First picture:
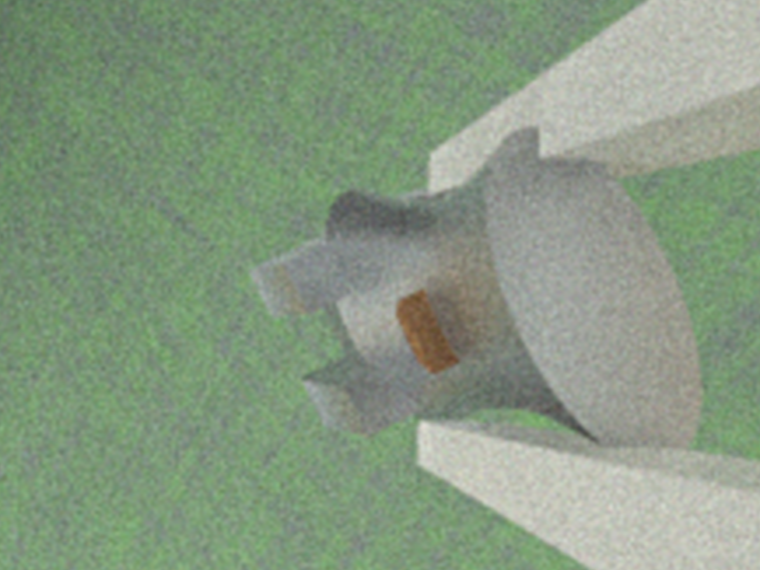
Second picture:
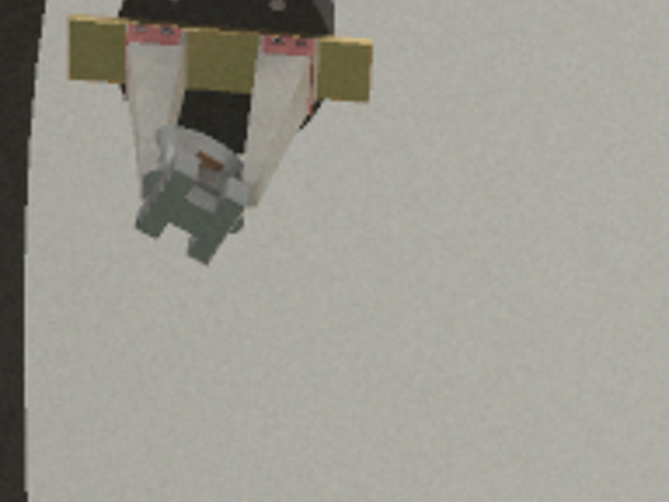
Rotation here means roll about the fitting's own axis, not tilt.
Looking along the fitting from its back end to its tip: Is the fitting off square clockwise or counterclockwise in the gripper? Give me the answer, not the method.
counterclockwise

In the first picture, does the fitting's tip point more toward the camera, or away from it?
away

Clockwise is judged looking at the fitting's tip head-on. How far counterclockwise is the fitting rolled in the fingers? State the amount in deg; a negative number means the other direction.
-28

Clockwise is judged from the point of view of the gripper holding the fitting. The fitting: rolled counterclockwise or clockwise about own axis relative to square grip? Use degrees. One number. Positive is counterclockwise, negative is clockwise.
28
